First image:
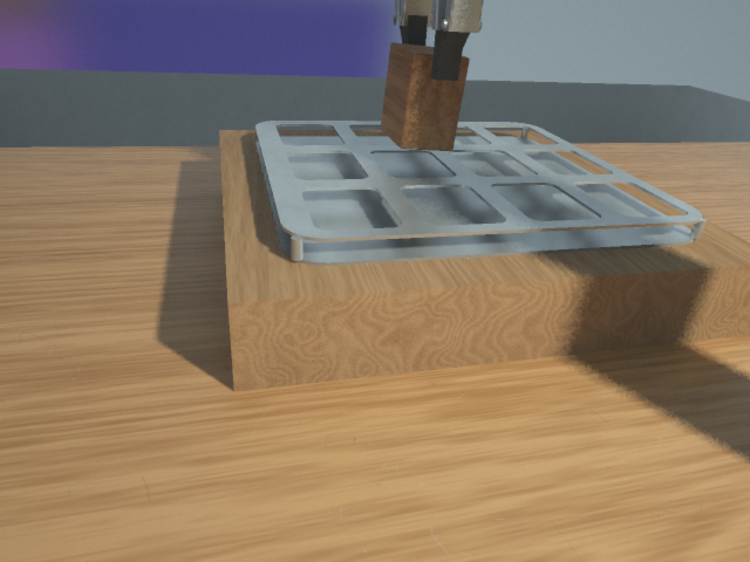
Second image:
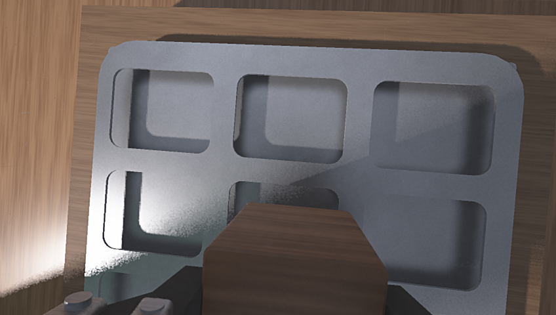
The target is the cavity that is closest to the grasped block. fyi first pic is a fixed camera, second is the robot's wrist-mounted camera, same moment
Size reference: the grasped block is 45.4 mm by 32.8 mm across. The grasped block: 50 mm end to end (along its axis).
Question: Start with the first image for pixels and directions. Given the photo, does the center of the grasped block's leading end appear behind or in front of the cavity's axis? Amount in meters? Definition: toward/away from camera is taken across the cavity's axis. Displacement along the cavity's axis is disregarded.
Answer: Behind, 0.0083 m
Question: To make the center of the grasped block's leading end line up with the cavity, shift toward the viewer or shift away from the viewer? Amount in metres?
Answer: Toward, 0.0083 m
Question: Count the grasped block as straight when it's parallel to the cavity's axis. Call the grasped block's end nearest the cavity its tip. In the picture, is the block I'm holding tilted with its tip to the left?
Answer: Yes
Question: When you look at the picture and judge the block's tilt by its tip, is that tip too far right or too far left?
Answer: The tip is too far left.
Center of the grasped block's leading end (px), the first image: (415, 139)
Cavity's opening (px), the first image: (411, 163)
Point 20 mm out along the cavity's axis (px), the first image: (415, 129)
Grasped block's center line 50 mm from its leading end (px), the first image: (428, 50)
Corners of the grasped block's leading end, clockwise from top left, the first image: (380, 129), (427, 131), (452, 151), (400, 148)
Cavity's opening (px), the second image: (280, 226)
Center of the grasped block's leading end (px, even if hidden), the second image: (295, 243)
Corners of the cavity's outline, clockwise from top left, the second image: (229, 179), (340, 189), (333, 275), (223, 262)
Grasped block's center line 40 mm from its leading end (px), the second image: (290, 296)
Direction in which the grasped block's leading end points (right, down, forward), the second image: [0.10, -0.06, 0.99]
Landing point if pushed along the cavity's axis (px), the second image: (296, 235)
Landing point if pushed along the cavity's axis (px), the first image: (413, 159)
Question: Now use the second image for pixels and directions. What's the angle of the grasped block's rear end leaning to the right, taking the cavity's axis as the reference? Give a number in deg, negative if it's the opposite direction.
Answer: +1
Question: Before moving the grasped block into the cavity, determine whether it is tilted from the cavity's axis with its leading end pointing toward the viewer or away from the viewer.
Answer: Toward
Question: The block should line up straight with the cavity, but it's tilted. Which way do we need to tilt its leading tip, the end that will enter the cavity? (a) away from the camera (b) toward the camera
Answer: a
